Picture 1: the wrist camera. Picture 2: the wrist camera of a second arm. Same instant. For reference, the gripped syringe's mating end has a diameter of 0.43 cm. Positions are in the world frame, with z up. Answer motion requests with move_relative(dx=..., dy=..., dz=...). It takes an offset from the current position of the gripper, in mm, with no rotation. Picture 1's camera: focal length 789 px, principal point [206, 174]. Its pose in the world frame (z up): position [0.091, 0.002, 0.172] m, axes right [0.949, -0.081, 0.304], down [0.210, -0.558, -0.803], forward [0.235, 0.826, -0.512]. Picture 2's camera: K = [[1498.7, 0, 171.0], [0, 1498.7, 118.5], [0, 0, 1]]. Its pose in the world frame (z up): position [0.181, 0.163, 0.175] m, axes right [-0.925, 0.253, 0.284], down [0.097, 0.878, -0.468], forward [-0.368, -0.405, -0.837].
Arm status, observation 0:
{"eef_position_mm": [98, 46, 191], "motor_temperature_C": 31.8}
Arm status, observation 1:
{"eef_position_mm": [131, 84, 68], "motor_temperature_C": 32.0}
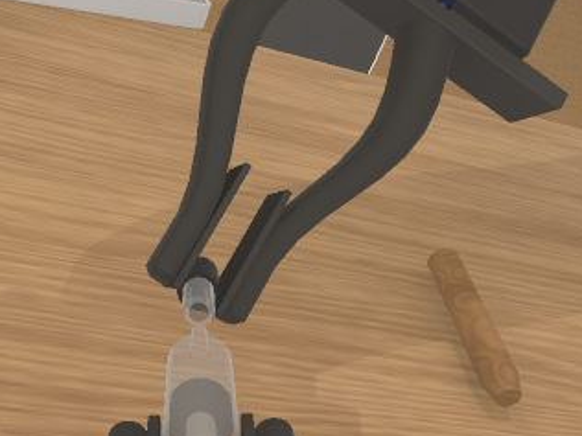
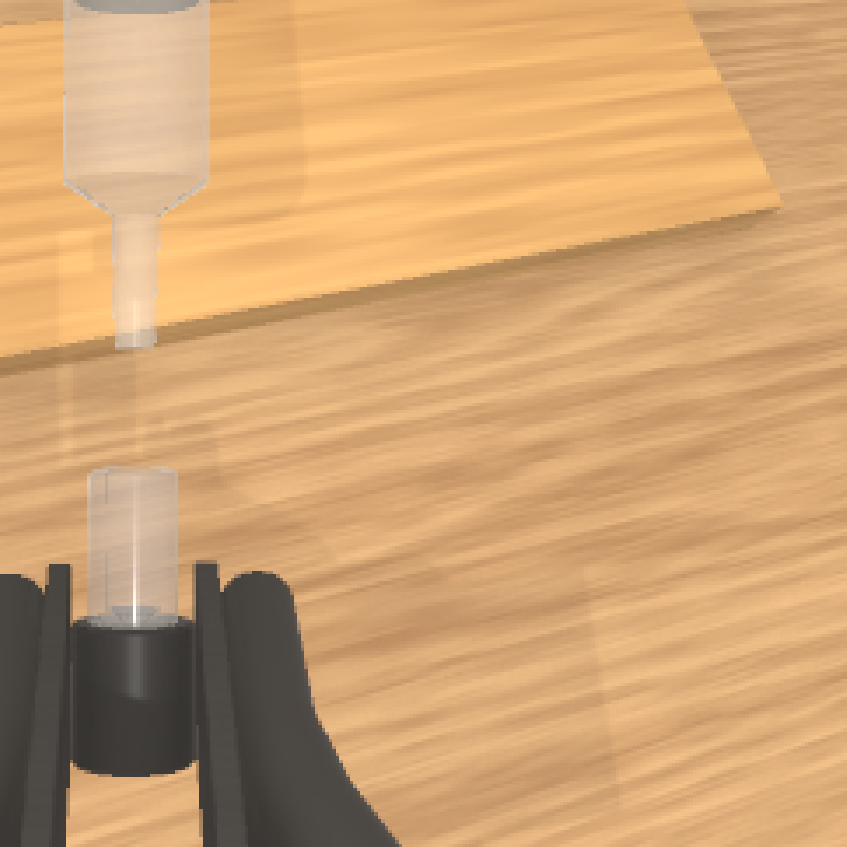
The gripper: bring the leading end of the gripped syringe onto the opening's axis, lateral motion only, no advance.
move_relative(dx=0, dy=0, dz=0)
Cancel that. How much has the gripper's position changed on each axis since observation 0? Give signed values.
[33, 38, -123]
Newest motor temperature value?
32.0 C
